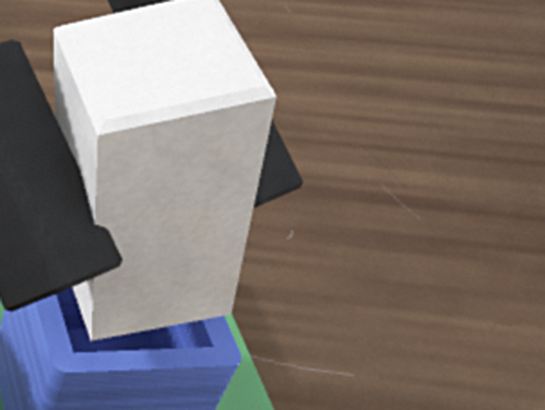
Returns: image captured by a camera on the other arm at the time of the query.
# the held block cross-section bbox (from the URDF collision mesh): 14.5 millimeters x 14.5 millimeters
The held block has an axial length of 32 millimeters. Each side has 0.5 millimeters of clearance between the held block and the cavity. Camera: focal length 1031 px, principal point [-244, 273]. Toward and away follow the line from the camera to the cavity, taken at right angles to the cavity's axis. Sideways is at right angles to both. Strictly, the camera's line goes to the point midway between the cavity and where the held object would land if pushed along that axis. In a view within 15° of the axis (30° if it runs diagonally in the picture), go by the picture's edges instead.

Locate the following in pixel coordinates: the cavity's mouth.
[124, 297]
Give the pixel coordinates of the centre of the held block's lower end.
[139, 279]
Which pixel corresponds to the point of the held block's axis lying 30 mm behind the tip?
[157, 74]
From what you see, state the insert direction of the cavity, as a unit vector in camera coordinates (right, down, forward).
[0.03, 0.67, 0.74]
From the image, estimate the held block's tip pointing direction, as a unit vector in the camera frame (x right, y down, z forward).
[0.23, 0.61, 0.76]
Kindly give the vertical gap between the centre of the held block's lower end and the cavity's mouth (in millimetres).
4.8 mm
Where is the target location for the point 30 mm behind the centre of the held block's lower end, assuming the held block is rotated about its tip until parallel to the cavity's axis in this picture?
[221, 54]
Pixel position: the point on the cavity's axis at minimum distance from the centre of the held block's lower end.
[134, 268]
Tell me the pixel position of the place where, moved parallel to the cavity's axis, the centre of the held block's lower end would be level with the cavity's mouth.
[128, 307]
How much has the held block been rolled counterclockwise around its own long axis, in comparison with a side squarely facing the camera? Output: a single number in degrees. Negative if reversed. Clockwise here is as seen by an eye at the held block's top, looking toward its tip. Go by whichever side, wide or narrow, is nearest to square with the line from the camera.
21
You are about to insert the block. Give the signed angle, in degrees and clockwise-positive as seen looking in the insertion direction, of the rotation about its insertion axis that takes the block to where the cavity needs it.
+2°
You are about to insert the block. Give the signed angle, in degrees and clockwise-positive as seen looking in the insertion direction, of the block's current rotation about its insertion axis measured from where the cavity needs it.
-2°
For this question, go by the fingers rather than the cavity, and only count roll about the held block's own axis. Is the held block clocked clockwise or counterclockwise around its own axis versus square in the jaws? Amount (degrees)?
clockwise, 30 degrees
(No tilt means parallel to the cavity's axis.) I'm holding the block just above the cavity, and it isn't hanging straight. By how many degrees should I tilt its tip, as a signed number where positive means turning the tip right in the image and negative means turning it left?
-9°
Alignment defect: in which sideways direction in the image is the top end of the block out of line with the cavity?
Left
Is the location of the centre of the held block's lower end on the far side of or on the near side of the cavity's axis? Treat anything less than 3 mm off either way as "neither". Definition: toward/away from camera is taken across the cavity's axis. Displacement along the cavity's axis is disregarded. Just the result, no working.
neither
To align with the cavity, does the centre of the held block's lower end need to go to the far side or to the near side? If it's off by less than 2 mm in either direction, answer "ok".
ok
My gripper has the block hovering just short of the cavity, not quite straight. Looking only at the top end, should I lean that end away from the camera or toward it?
Away from the camera.
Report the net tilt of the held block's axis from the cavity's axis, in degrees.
12 degrees
